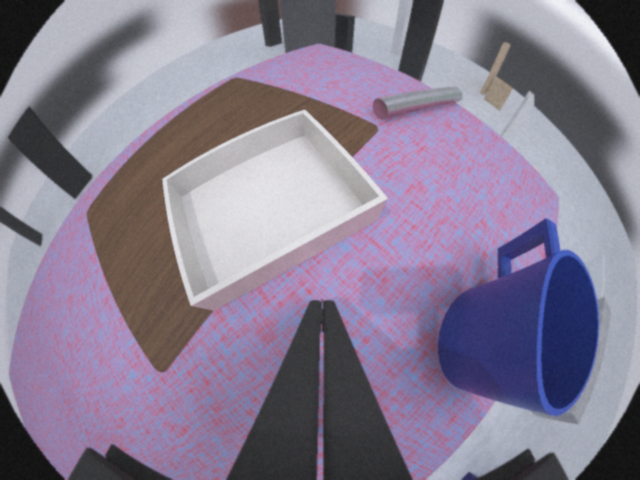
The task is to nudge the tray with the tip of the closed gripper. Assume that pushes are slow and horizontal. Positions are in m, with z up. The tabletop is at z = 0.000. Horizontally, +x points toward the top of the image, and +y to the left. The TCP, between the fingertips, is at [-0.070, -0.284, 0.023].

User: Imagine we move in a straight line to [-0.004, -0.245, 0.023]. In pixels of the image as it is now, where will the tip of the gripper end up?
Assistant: [266, 205]

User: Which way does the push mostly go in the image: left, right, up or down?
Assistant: up

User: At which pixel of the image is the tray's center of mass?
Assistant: [261, 198]

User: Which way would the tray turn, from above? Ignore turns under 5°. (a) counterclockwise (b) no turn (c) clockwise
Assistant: b

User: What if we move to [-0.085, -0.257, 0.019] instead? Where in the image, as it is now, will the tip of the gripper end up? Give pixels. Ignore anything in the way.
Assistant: [276, 328]
